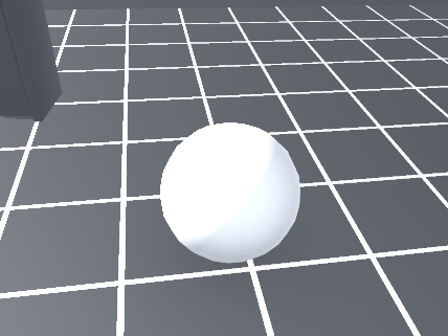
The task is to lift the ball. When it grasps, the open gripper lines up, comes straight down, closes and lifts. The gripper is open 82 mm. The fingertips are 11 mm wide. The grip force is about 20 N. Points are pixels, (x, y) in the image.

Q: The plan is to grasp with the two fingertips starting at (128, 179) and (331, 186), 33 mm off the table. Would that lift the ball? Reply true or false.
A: true
